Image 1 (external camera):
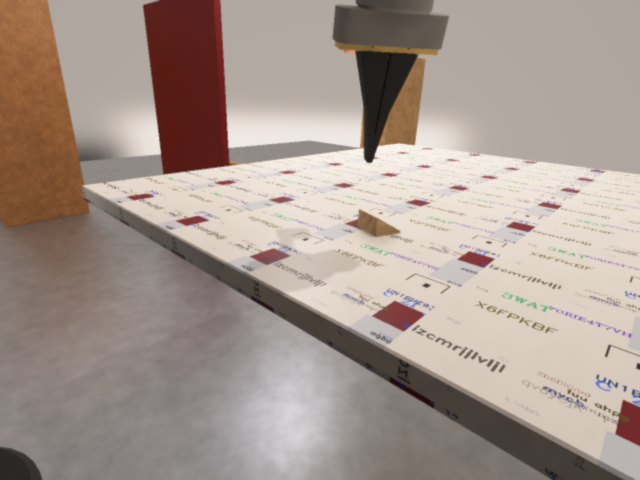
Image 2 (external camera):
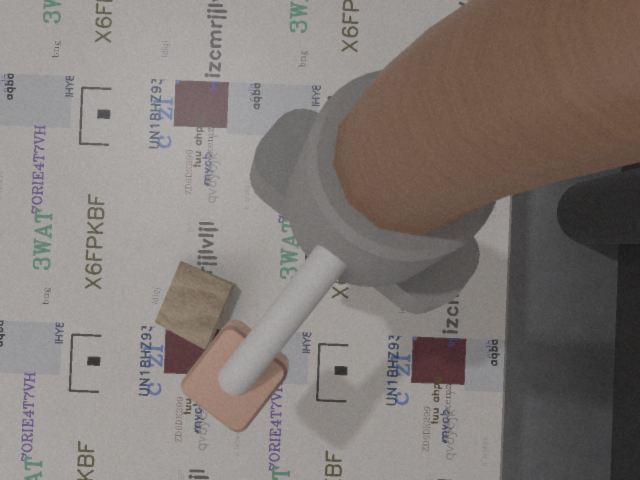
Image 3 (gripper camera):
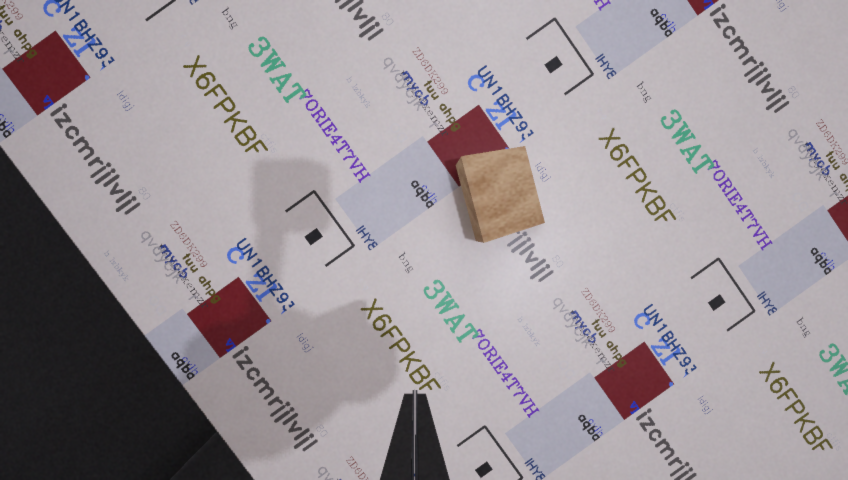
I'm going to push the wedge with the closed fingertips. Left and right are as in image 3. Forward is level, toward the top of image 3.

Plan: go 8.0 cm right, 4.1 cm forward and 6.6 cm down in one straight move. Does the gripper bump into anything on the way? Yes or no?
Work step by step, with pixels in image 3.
Path of the gripper's tip: (415, 409) to (583, 255)
Height above the table: 10.9 cm to 4.3 cm
Nothing is in the way.
Answer: No
